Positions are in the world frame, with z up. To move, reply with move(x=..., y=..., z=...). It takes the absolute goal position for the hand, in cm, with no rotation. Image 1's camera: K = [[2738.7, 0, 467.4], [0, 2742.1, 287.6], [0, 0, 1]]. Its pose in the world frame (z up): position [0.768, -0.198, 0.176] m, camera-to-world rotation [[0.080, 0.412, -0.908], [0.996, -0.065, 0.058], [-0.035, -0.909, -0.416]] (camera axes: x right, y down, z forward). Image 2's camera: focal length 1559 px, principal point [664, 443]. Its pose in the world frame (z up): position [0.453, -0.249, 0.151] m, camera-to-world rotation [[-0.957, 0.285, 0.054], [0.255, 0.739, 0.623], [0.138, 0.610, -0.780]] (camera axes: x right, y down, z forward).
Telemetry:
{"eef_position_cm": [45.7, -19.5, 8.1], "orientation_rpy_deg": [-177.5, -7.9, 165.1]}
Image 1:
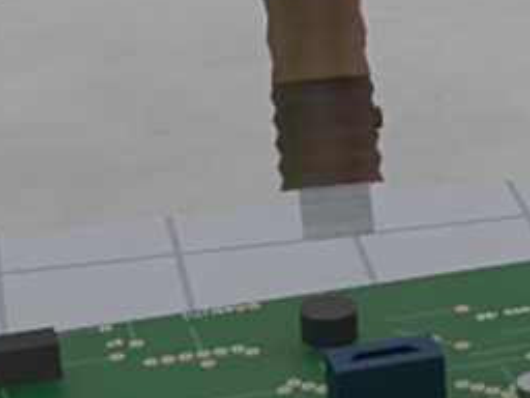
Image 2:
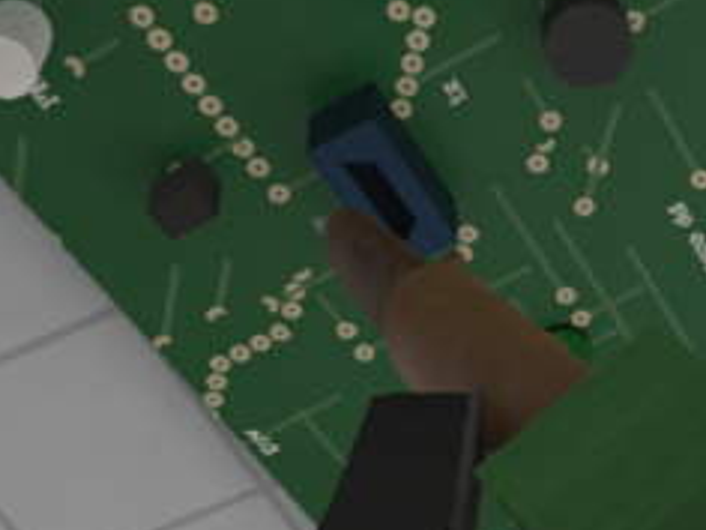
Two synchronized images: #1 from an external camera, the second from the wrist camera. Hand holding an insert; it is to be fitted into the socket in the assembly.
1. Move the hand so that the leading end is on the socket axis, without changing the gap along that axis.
move(x=45.6, y=-19.0, z=8.1)

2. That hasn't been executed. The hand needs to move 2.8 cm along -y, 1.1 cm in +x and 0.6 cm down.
move(x=46.8, y=-22.3, z=7.5)
